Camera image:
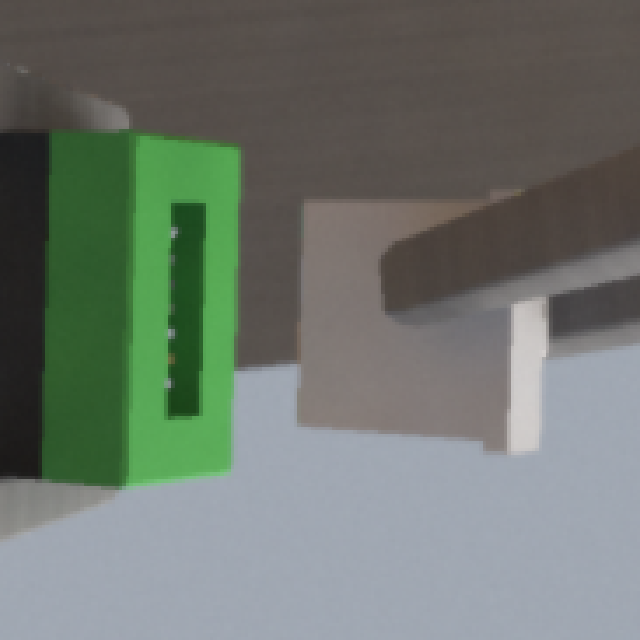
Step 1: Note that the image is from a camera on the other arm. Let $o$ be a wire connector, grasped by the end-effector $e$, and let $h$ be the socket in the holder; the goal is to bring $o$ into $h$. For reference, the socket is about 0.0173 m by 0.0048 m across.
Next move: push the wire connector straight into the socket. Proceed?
Yes. It's lined up and straight, so push it straight in.
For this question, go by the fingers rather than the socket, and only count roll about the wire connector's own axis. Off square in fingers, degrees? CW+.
-18°
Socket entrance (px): (186, 309)
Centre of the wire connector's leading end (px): (313, 313)
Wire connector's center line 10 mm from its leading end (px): (429, 318)
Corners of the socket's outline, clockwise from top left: (171, 199), (206, 202), (200, 416), (165, 419)
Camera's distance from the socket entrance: 14.8 cm
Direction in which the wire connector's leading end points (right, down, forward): [-0.85, -0.02, 0.53]
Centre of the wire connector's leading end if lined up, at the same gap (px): (314, 314)
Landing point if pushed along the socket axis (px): (186, 308)
